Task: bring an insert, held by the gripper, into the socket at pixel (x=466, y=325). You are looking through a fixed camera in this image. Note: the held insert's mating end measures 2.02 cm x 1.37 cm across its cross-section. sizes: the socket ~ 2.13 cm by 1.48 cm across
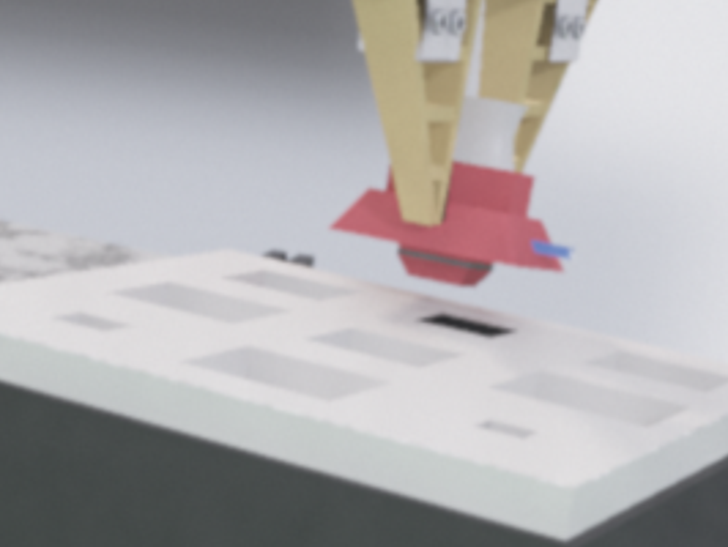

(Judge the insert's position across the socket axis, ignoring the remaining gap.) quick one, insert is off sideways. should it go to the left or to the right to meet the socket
to the right
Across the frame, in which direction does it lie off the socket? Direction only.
left
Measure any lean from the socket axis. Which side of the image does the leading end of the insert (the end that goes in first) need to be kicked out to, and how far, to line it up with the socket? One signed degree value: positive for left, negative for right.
-3°
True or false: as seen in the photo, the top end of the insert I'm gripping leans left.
False
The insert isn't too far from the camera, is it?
Yes, it is.
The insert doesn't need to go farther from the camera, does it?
No, it doesn't.
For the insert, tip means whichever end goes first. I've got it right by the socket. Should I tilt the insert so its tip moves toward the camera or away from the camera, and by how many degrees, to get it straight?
Tip away from the camera, 7°
